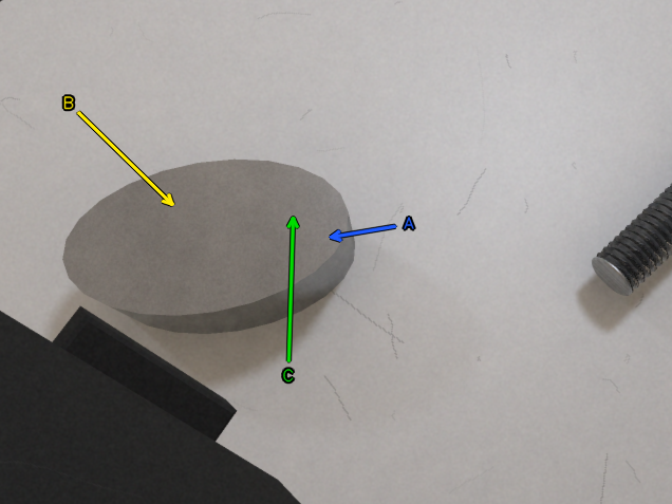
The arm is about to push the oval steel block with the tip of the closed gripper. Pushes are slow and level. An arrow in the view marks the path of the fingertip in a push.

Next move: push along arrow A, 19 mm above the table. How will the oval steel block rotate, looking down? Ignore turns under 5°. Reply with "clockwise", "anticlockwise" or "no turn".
no turn
